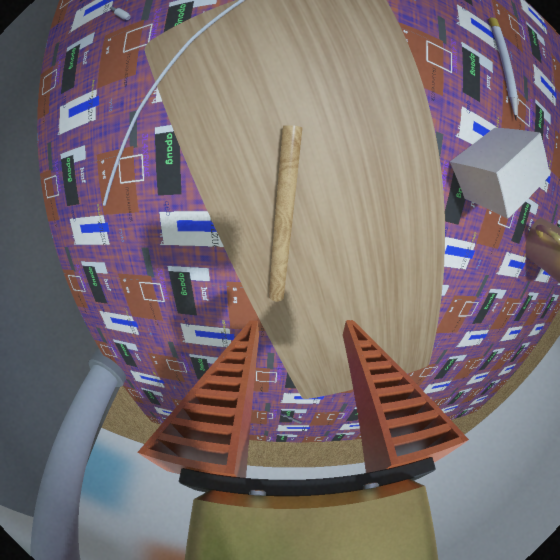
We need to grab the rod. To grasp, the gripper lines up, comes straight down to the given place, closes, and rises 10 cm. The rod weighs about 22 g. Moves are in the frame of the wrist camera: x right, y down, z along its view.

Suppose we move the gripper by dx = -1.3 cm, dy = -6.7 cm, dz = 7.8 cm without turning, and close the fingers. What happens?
The fingers miss it, and close on air.

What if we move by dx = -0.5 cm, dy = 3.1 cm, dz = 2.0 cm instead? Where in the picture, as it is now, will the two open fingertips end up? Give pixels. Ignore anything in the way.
(254, 366) and (326, 366)

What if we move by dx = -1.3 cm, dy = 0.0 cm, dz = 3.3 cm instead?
(244, 318) and (313, 318)

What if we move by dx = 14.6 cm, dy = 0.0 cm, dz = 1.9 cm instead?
(451, 314) and (487, 310)

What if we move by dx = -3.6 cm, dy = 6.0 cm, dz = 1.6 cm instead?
(211, 403) and (279, 408)

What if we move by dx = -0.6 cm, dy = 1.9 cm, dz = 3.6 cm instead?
(254, 342) and (321, 343)

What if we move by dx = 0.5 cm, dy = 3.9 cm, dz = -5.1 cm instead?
(262, 447) and (379, 439)

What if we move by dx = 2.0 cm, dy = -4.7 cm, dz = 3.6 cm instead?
(291, 250) and (356, 252)

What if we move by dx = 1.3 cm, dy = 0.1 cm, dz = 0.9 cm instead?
(282, 327) and (360, 326)
